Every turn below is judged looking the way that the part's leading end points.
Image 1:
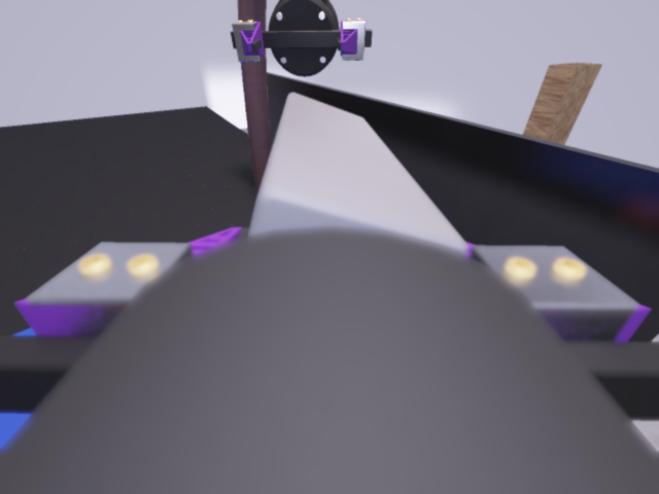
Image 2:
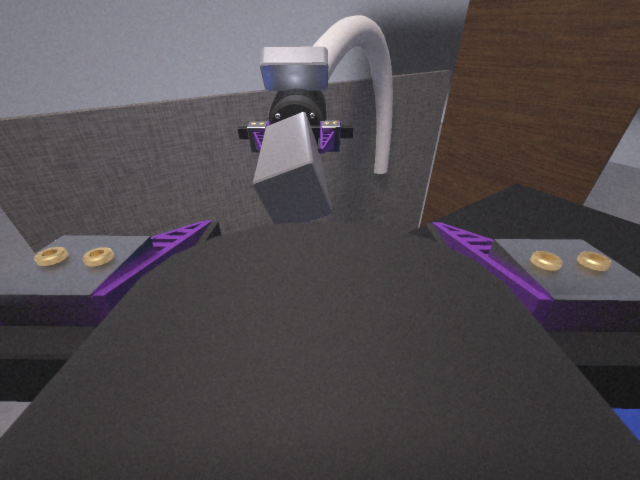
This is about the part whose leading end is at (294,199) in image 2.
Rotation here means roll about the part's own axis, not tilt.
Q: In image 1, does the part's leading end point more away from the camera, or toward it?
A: away
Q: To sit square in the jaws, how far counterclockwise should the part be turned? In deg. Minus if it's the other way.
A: 19
